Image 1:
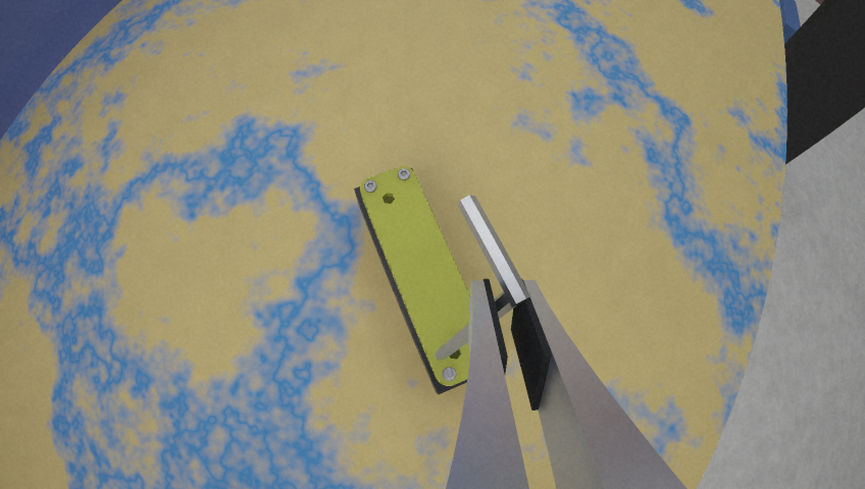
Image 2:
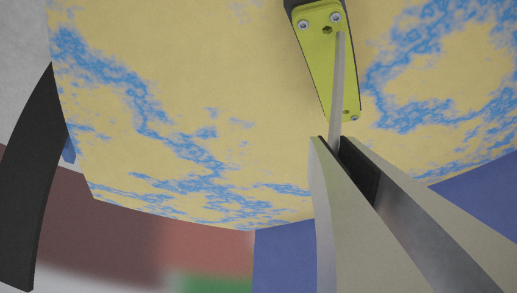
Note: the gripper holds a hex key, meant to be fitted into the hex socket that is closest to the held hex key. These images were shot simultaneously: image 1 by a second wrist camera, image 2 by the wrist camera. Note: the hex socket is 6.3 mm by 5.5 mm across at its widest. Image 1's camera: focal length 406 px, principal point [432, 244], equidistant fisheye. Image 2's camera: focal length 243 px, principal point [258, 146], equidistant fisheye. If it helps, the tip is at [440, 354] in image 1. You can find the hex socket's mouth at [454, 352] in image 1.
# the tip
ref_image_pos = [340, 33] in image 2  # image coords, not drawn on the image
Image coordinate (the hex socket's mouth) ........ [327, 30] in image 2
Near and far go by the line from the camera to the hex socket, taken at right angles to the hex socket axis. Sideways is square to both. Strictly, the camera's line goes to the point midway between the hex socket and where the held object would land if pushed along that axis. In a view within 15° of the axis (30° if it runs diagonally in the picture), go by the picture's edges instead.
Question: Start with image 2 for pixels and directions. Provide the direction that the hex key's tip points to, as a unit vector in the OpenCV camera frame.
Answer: [0.21, -0.93, 0.31]

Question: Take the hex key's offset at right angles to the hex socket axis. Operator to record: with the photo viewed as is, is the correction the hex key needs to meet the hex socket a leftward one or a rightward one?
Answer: Leftward

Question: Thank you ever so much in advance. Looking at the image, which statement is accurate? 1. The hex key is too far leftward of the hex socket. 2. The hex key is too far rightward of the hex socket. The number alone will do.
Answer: 2

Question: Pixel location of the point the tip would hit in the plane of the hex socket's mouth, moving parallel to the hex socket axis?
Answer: [339, 30]

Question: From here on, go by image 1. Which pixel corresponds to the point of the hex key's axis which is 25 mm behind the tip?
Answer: [455, 342]

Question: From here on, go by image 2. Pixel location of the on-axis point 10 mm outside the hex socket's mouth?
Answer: [330, 41]

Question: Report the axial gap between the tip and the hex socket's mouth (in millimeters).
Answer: 3 mm

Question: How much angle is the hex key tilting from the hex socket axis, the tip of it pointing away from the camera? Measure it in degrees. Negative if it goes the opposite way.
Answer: -4

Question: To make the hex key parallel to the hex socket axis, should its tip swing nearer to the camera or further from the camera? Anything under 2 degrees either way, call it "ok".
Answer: further

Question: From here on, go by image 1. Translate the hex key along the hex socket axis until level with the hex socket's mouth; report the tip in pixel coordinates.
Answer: [439, 355]

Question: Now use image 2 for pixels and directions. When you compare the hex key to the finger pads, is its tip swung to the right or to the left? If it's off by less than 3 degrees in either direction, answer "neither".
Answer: right

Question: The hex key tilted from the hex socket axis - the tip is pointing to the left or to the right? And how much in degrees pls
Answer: right, 12 degrees

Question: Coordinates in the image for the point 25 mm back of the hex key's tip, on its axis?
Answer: [339, 69]

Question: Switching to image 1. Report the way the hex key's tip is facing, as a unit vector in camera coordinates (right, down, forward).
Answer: [-0.22, 0.44, 0.87]

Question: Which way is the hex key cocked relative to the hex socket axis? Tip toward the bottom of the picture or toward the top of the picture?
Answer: down
